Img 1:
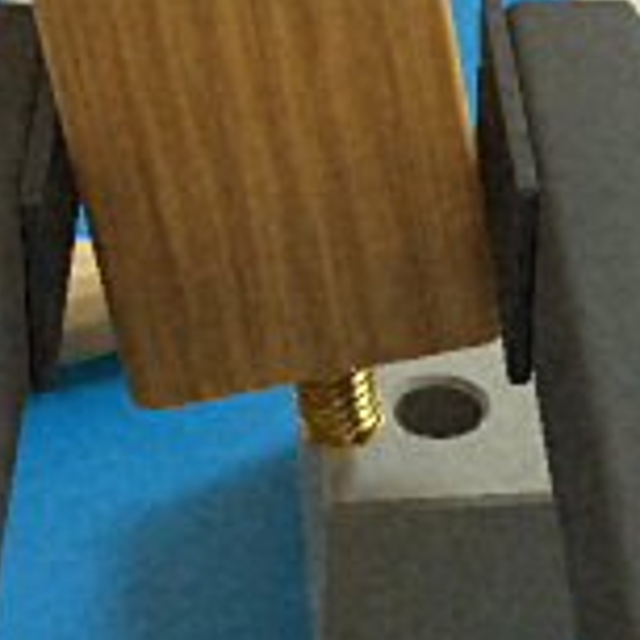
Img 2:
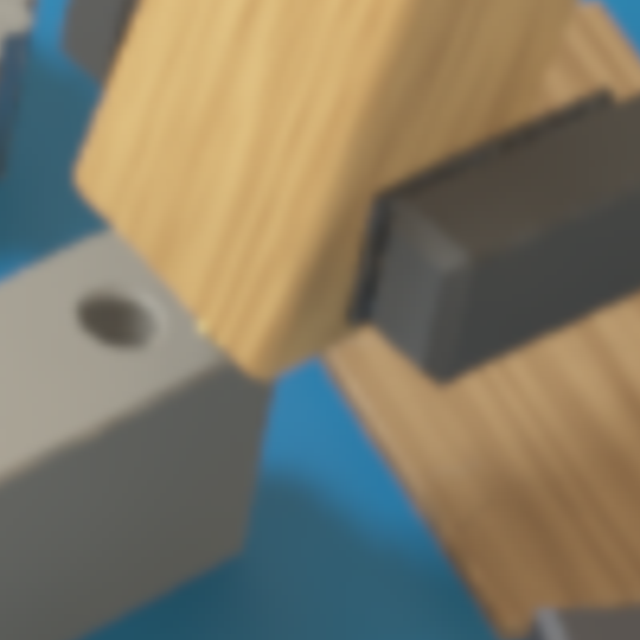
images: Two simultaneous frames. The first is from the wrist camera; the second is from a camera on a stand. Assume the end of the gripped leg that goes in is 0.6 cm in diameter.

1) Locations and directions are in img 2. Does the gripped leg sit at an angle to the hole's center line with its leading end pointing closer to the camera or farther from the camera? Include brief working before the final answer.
If it were straight, the gripped leg would be seen about 50° from end-on
It's seen about 43° from end-on
Its upper end leans 50 - 43 = 7° closer to the camera, so its leading end points farther from the camera
=> farther
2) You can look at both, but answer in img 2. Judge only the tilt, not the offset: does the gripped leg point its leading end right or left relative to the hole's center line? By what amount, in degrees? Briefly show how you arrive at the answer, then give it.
Leading end at (229, 324)
30 mm back along its center line: (325, 86)
If it were straight, that would be at (287, 42)
The difference has a component of 46.0 px right
At about 12.39 px/mm, that's 46.0 / 12.39 = 3.7 mm
Its upper end leans asin(3.7 / 30) = 7° that way, so its leading end points left
=> 7 degrees left
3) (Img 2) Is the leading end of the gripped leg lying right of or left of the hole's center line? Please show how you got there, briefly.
Leading end at (229, 324), hole at (121, 317)
Gap along the axis ≈ 2.3 mm
Pushed straight in, it lands at (225, 345)
Its miss has a component of 107.7 px right
Scale that way ≈ 12.03 px/mm
Offset = 107.7 / 12.03 = 9.0 mm
=> right
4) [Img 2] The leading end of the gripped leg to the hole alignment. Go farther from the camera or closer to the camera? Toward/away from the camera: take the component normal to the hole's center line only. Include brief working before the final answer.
Img 2: leading end at (229, 324), hole at (121, 317)
Img 1: leading end at (343, 428), hole at (438, 405)
Let g be the gap along the axis, d the offset away from img 2's camera, and s the offset to the right in img 2
s ≈ 9.0 mm
In img 2 it looks 1.3 mm out along the axis: 0.76 g + 0.65 d - 0.01 s = 1.3
In img 1 it looks -1.8 mm out along the axis: 0.8 g - 0.41 d - 0.43 s = -1.8
Solving: g = 2.3 mm, d = -0.6 mm
=> farther
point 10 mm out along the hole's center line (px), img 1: (441, 290)
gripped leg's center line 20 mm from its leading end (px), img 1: (291, 186)
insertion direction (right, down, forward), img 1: [-0.03, 0.91, 0.41]
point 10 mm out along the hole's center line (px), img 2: (139, 224)
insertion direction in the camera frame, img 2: [-0.13, 0.87, 0.47]
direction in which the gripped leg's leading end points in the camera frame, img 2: [-0.23, 0.78, 0.59]
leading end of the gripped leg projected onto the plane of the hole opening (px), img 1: (343, 454)
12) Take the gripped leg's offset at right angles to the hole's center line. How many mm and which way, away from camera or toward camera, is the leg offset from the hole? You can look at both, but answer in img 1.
5.9 mm toward the camera.
